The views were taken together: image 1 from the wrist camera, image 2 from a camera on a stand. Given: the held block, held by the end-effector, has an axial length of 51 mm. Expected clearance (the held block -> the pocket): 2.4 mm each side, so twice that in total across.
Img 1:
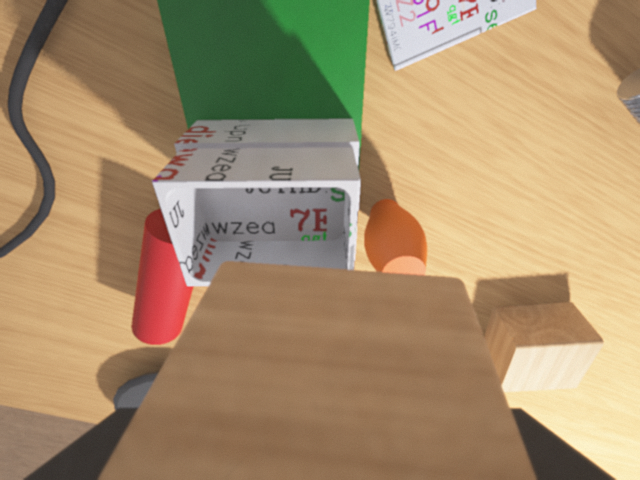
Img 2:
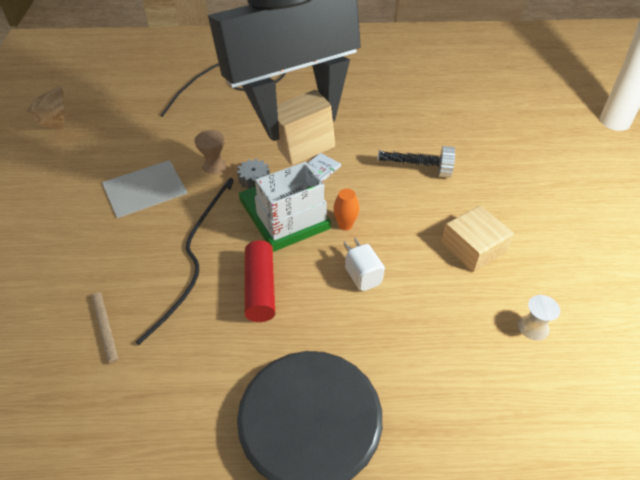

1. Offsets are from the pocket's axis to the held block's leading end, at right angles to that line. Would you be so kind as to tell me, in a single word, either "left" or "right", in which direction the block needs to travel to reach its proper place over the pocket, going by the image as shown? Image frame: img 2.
left
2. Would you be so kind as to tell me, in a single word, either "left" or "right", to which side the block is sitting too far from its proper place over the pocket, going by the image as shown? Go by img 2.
right
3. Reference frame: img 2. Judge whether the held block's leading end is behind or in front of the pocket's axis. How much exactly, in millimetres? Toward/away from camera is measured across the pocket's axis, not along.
11.8 mm behind
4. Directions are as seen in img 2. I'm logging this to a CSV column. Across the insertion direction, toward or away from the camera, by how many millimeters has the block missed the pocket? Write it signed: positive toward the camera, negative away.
-11.8
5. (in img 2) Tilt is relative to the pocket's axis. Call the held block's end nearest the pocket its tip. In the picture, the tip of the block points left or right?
right
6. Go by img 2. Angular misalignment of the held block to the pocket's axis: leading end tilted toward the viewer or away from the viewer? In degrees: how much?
1.4 degrees away
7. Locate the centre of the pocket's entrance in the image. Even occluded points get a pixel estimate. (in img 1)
[263, 239]
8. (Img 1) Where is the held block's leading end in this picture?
[336, 323]
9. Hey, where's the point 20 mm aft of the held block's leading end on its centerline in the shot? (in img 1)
[328, 405]
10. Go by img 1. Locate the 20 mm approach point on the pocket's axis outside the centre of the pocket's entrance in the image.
[253, 280]
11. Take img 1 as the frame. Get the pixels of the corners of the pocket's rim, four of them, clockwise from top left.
[161, 188], [352, 186], [347, 281], [191, 282]
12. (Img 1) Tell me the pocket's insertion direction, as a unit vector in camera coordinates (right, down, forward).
[0.00, -0.59, 0.81]
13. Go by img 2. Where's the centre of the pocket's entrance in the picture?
[289, 181]
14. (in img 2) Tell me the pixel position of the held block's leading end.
[306, 146]
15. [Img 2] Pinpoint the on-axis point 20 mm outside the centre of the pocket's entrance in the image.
[288, 167]
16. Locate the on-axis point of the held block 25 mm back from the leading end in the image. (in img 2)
[303, 127]
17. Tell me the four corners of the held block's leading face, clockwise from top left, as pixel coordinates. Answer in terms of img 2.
[277, 147], [321, 128], [336, 146], [291, 166]
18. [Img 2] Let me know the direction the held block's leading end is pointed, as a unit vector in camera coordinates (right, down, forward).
[0.11, 0.63, 0.77]
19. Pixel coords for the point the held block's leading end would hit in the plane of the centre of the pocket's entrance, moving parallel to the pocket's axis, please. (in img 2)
[307, 173]
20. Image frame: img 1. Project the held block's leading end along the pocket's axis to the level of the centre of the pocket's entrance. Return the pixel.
[331, 233]
